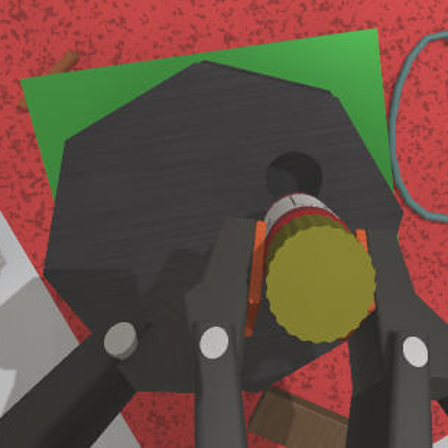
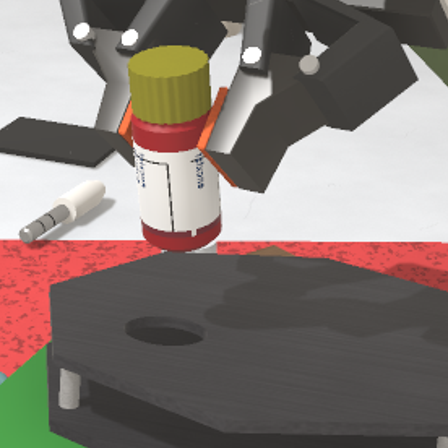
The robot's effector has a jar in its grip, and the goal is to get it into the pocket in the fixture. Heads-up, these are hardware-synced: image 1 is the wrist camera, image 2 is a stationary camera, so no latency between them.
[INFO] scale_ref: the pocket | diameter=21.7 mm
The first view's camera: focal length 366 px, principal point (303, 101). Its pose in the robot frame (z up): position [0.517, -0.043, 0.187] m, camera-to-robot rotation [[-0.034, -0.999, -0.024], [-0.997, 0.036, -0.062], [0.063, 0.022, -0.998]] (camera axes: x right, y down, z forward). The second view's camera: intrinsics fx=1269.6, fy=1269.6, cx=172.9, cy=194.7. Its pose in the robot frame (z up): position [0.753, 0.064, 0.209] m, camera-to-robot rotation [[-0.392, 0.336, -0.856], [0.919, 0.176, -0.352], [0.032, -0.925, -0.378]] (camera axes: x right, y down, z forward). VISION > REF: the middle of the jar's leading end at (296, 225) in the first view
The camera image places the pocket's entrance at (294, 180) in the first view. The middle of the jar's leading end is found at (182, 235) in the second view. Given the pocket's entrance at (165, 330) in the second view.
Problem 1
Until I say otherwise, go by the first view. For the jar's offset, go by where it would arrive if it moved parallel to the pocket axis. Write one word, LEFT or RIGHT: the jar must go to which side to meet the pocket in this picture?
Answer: RIGHT
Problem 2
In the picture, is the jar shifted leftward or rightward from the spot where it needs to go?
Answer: It's shifted leftward.
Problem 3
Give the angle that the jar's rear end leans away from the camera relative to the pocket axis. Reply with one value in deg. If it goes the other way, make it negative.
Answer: -17
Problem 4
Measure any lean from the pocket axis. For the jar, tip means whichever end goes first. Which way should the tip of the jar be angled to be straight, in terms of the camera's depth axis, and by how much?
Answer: Toward the camera, 17°
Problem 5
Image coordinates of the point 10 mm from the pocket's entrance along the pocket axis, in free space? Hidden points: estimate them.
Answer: (295, 191)
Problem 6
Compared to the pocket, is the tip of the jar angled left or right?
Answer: Left.
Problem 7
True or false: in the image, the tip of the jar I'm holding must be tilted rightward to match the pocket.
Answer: True
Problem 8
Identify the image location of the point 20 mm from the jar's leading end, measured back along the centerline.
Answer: (303, 242)
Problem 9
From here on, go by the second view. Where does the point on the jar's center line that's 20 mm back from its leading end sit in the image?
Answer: (176, 166)
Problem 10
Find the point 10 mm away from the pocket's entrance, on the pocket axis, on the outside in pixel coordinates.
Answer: (168, 293)
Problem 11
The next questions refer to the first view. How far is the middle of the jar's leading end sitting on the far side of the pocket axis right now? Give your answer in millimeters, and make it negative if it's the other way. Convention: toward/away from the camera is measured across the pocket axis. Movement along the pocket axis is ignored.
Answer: 5
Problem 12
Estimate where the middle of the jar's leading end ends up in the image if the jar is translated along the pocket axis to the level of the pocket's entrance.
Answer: (292, 192)
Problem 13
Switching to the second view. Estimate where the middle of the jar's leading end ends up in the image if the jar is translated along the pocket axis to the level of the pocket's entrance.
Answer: (175, 325)
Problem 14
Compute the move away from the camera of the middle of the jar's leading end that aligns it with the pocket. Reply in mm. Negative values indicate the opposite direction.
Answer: -4
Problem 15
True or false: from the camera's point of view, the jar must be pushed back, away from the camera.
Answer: False
